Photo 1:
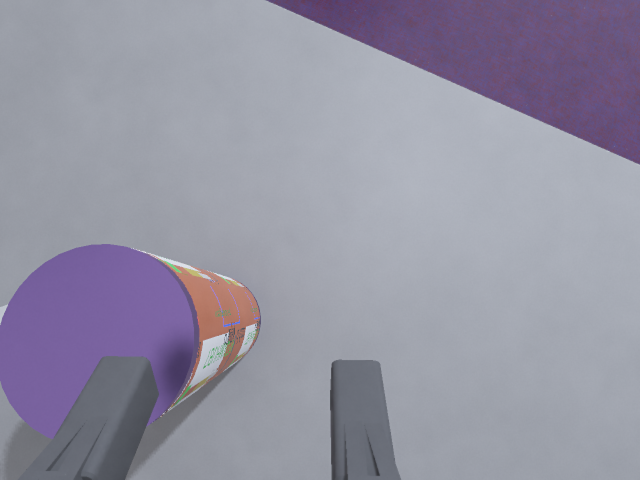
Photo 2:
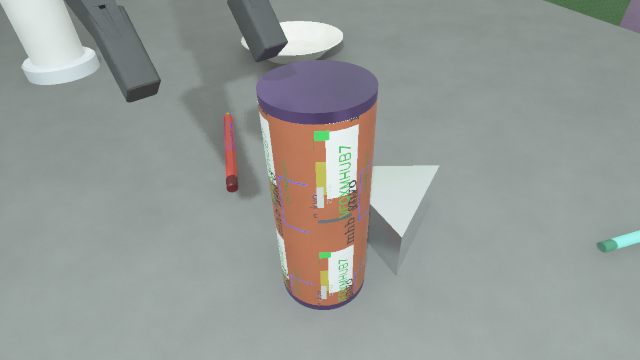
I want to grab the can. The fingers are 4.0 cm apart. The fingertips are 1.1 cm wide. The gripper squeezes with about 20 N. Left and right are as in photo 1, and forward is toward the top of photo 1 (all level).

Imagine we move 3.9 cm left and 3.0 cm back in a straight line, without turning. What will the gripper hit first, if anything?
Nothing
